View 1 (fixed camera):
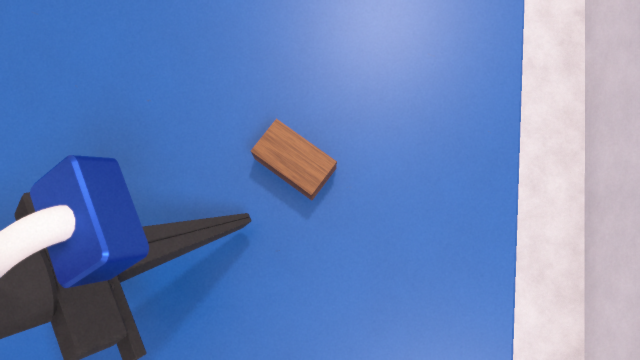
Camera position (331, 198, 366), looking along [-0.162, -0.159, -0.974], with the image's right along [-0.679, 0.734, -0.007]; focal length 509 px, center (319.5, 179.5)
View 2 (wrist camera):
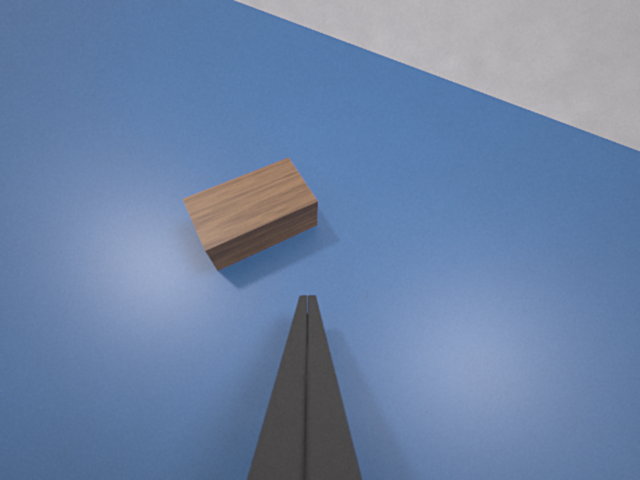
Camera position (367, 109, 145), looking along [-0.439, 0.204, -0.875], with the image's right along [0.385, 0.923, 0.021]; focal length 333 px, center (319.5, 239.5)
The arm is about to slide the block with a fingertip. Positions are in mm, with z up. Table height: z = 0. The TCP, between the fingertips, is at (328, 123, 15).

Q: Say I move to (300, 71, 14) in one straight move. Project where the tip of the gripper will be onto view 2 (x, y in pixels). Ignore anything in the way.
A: (163, 293)

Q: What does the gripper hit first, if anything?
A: Nothing

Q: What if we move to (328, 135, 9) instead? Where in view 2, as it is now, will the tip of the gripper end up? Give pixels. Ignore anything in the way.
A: (333, 301)

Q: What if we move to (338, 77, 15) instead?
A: (200, 378)

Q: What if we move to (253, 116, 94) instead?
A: (186, 1)
